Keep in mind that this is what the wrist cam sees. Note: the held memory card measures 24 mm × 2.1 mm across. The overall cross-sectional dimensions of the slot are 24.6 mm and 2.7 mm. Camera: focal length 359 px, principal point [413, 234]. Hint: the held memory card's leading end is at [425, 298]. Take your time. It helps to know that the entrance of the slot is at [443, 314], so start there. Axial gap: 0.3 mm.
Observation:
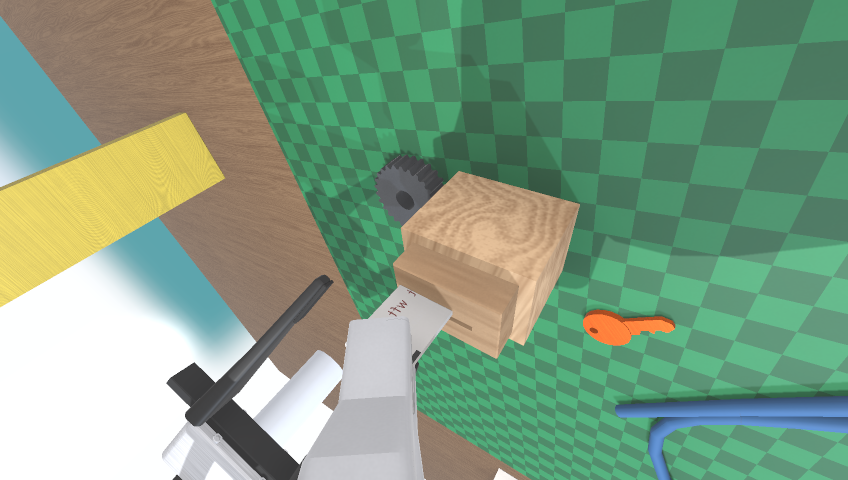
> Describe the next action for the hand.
Tilt the held memory card's back end 2 deg further from the camera, pivoting on its leading end. Shift the held memory card 9 mm to the right and 2 mm further from the camera. Then guide it straight in.
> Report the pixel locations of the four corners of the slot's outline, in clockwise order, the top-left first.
[416, 299], [472, 327], [472, 331], [417, 303]
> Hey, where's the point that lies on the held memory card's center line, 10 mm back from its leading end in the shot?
[410, 316]
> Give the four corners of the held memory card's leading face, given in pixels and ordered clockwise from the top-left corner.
[400, 284], [452, 310], [452, 314], [400, 287]
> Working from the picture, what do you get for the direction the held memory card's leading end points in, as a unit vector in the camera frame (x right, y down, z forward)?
[0.58, -0.55, 0.60]
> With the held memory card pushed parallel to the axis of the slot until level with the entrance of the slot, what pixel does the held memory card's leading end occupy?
[426, 298]
